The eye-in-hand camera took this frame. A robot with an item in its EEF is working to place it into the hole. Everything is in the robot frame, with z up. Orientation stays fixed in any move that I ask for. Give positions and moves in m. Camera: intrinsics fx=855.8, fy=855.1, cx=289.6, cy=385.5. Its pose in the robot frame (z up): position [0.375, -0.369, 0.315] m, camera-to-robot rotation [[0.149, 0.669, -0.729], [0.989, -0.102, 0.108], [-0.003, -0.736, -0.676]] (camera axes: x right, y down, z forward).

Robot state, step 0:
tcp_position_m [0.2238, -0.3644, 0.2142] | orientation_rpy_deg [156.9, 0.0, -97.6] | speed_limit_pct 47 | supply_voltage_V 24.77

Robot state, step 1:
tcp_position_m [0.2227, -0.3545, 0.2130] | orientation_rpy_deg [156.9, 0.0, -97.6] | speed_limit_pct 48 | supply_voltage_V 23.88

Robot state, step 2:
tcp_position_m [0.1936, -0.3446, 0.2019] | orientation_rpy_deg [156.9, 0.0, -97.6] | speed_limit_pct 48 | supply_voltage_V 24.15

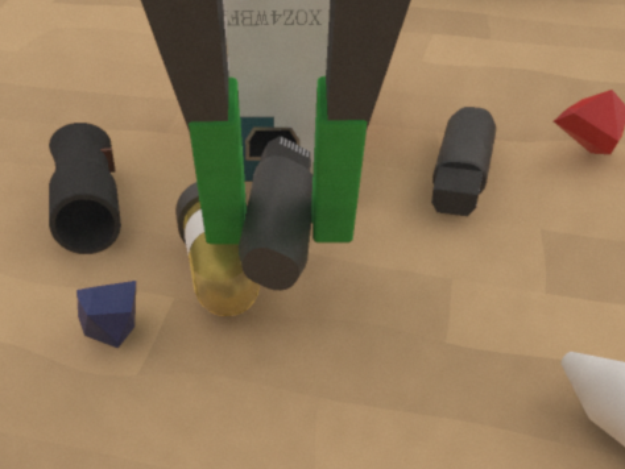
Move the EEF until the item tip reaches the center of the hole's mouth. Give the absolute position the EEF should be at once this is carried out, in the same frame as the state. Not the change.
[0.1865, -0.3480, 0.2019]
